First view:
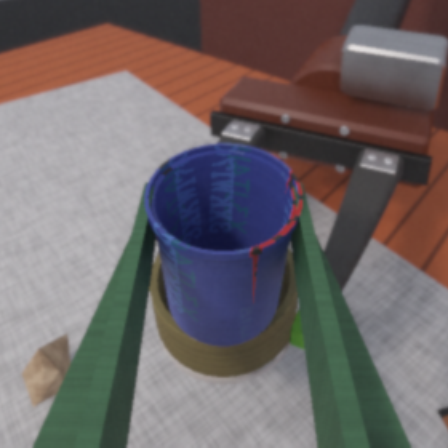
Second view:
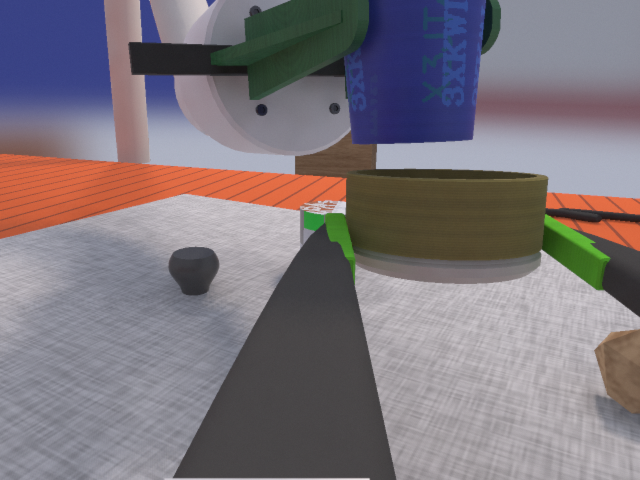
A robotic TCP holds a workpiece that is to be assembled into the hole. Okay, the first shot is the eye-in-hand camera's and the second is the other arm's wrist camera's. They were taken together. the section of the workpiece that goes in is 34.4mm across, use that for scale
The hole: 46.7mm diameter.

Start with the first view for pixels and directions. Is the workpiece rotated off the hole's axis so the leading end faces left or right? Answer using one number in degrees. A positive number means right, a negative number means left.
-3.1
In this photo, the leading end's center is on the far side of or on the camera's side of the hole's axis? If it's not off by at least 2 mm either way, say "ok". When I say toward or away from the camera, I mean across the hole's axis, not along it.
camera's side
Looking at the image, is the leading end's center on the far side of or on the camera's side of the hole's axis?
camera's side
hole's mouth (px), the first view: (223, 271)
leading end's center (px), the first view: (223, 293)
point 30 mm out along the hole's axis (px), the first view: (219, 208)
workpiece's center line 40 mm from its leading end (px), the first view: (223, 198)
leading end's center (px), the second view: (411, 141)
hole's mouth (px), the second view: (443, 173)
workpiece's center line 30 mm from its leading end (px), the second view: (411, 31)
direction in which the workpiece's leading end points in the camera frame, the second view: [0.04, 0.98, 0.21]
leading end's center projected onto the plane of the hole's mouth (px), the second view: (410, 170)
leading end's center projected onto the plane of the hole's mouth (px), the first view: (224, 310)
